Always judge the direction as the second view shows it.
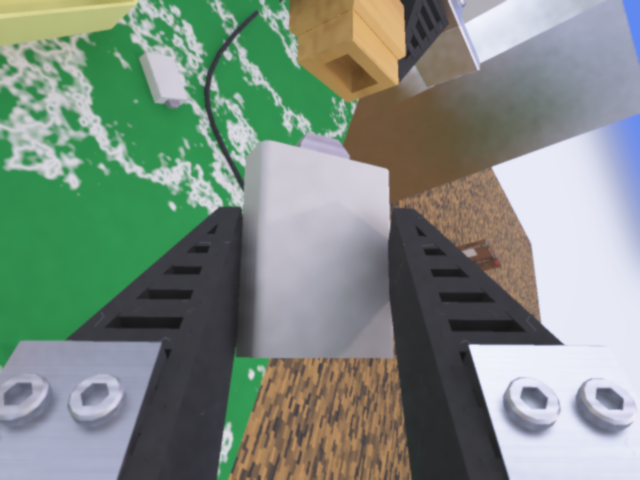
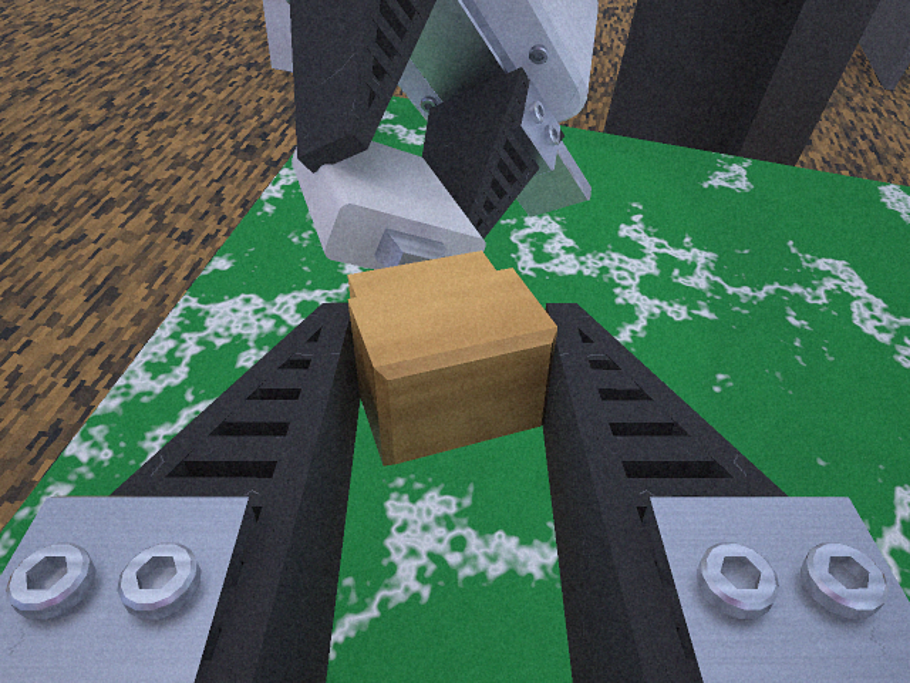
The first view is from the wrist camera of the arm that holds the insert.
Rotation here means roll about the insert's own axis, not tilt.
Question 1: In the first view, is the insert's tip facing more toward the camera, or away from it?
Away
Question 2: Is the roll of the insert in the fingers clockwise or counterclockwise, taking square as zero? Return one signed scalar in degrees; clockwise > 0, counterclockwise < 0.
-28
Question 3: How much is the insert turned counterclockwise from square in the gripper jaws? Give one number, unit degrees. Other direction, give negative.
28
